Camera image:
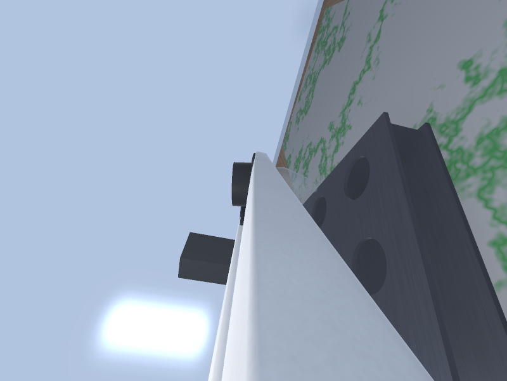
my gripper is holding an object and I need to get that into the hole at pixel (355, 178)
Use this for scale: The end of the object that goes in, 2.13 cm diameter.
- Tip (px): [316, 186]
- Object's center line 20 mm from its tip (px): [282, 185]
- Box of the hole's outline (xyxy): [343, 156, 369, 200]
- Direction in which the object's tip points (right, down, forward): [1.00, 0.03, 0.02]
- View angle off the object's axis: 73.8°
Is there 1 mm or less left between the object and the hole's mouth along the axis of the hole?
No
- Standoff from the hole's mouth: 12.6 mm
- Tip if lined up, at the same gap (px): [332, 173]
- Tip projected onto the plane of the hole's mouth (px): [336, 190]
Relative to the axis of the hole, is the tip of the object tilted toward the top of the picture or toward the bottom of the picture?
Up
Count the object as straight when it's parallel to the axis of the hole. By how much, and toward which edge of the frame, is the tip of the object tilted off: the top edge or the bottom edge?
10.0° toward the top edge
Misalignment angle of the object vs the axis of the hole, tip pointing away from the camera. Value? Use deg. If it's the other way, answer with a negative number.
-4.2
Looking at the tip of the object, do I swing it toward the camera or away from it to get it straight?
Away
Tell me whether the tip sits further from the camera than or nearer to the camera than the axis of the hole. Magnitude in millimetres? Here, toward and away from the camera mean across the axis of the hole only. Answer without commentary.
Further, 17.6 mm
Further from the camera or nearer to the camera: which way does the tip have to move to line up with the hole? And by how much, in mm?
Nearer, 17.6 mm
